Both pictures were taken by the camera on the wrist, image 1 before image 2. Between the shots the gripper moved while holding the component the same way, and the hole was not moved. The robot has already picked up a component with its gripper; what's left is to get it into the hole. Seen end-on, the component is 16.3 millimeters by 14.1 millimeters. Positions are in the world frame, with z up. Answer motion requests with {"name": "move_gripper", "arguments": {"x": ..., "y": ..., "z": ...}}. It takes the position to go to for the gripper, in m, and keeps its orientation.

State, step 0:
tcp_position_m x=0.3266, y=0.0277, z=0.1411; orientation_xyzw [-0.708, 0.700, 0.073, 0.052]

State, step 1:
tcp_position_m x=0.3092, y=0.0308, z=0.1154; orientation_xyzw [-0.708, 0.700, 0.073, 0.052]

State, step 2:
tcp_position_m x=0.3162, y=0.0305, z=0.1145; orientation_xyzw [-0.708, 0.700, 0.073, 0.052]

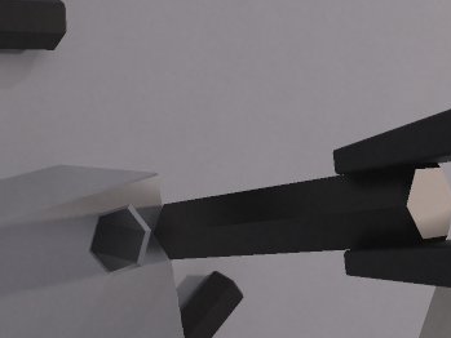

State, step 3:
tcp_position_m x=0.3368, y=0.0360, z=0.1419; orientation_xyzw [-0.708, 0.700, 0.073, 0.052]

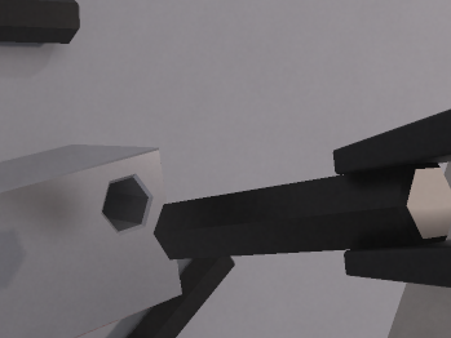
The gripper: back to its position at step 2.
{"name": "move_gripper", "arguments": {"x": 0.3162, "y": 0.0305, "z": 0.1145}}

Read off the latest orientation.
[-0.708, 0.700, 0.073, 0.052]

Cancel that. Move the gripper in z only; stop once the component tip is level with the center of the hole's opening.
{"name": "move_gripper", "arguments": {"x": 0.3368, "y": 0.0360, "z": 0.1118}}

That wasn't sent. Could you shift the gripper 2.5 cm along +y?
{"name": "move_gripper", "arguments": {"x": 0.3368, "y": 0.0610, "z": 0.1419}}
